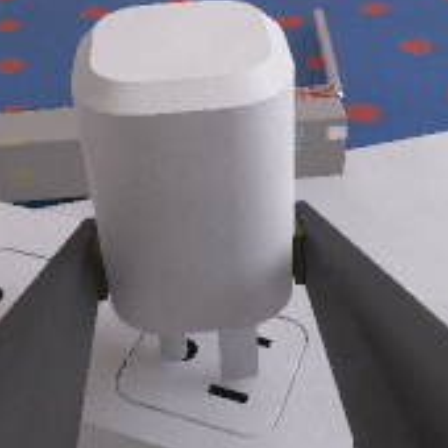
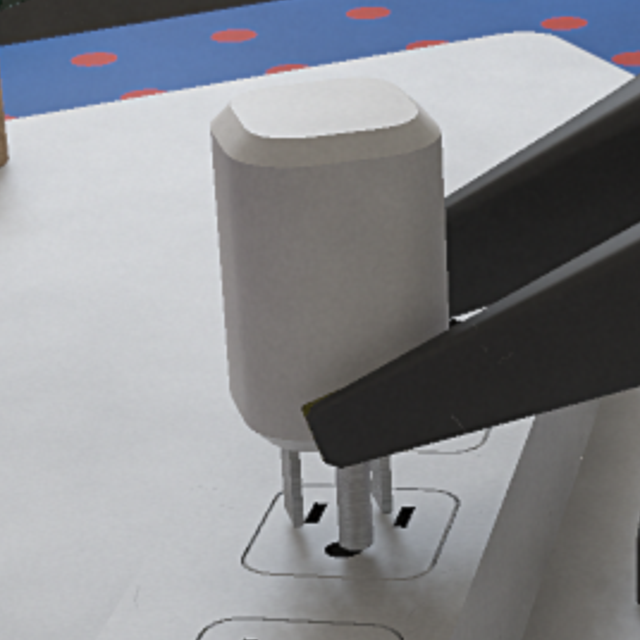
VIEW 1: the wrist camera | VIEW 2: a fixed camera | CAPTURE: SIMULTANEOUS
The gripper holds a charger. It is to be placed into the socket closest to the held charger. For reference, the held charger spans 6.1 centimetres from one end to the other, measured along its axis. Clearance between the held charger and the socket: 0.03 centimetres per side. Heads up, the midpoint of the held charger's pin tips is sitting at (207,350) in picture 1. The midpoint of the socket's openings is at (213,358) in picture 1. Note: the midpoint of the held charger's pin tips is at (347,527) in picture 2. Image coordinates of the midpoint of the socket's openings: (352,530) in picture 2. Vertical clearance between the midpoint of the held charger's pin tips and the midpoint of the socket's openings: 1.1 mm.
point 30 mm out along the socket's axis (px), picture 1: (203,228)
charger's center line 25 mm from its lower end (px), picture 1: (198,243)
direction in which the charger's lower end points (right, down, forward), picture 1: [0.06, 0.82, 0.57]
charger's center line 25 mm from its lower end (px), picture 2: (337,361)
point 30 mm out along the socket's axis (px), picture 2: (340,331)
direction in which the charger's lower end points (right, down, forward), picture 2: [0.05, 0.91, 0.42]
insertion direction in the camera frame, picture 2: [0.05, 0.91, 0.42]
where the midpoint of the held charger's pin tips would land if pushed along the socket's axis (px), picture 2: (347,534)
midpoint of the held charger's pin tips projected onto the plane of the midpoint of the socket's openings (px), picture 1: (207,354)

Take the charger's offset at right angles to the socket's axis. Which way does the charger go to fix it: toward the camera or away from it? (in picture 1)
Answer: Toward the camera, 0.9 mm.

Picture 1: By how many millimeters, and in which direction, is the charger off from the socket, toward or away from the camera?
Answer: 0.9 mm away from the camera

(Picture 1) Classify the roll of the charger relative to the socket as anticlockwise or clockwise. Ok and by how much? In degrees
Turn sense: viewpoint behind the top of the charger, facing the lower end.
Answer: 25° anticlockwise

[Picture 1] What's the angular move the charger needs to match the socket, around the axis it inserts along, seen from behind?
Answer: 25 degrees clockwise
